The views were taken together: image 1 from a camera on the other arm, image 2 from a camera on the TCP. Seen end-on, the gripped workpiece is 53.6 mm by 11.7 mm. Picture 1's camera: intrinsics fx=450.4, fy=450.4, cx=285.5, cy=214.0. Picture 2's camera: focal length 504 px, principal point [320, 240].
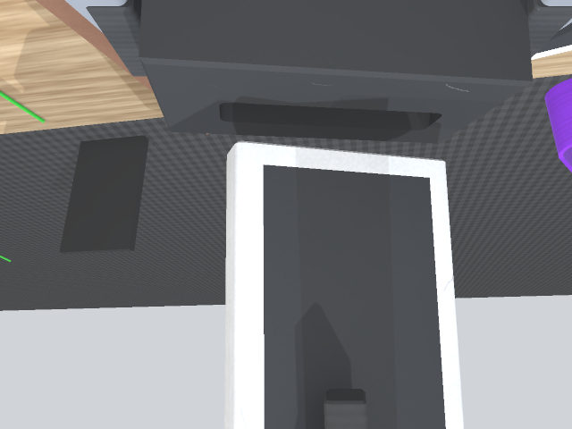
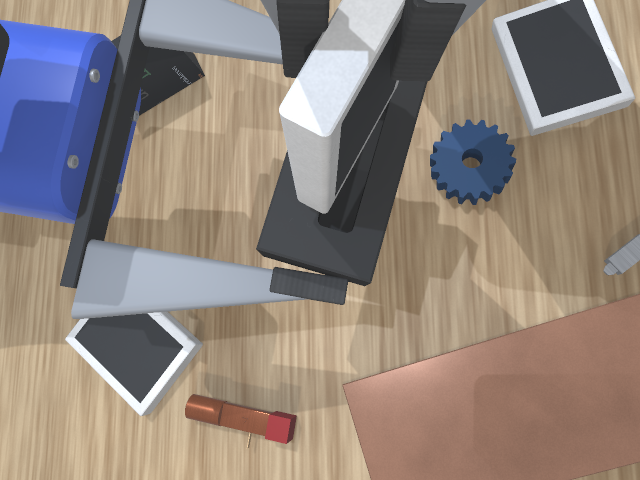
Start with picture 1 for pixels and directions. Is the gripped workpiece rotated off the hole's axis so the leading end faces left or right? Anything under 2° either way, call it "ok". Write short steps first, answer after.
Leading end at [340, 157]
50 mm back along its center line: [346, 373]
If it were straight, that would be at [342, 372]
The difference has a component of 4.4 px right
At about 4.49 px/mm, that's 4.4 / 4.49 = 1.0 mm
Its tail end leans asin(1.0 / 50) = 1° that way, so its leading end points left
=> ok
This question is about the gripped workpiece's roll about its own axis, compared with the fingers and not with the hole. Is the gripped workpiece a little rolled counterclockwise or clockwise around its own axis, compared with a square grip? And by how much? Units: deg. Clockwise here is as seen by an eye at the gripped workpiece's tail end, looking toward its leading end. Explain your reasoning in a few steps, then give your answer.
Across its leading end, its midline runs from [232, 147] to [431, 165]
Square in the fingers, that would run from [234, 162] to [453, 151]
So it's rolled about 27° clockwise
=> 27° clockwise
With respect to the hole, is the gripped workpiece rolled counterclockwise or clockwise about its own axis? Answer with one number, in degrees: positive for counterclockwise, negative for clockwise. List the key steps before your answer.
Across its leading end, its midline runs from [232, 147] to [431, 165]
Matched to the hole, that would run from [230, 154] to [443, 159]
So it's rolled about 12° clockwise
=> -12
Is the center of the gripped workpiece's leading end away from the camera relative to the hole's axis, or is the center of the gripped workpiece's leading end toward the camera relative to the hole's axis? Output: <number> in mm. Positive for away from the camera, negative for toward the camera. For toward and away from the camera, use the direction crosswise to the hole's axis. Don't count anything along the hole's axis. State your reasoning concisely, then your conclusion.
Picture 1: leading end at [340, 157], hole at [329, 117]
Picture 2: leading end at [348, 140], hole at [354, 157]
Let g be the gap along the axis, d the offset away from picture 1's camera, and s the offset to the right in picture 1
s ≈ 2.4 mm
In picture 1 it looks 9.4 mm out along the axis: 0.94 g + 0.34 d = 9.4
In picture 2 it looks -3.6 mm across the axis (right is positive): 0.98 d - 0.19 s = -3.6
Solving: g = 11.2 mm, d = -3.2 mm
=> -3.2
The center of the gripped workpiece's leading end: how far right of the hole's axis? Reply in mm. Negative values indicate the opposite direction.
2.4
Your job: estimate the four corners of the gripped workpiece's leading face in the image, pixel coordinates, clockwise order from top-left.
[238, 140], [445, 159], [419, 170], [227, 154]
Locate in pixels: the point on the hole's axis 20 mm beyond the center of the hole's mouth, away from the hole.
[330, 195]
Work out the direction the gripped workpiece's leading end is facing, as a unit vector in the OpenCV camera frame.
[-0.01, -0.99, 0.16]
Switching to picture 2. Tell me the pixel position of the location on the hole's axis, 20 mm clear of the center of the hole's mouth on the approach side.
[359, 138]
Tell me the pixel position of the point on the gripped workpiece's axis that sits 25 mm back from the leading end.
[352, 109]
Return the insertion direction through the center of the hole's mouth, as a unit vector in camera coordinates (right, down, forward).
[-0.01, 0.14, 0.99]
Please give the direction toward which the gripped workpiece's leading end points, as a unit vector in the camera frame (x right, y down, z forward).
[0.01, 0.16, 0.99]
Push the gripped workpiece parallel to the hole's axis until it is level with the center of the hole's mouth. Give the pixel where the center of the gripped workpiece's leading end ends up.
[346, 150]
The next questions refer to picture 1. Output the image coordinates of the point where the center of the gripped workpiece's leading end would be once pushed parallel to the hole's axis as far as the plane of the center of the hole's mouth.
[339, 112]
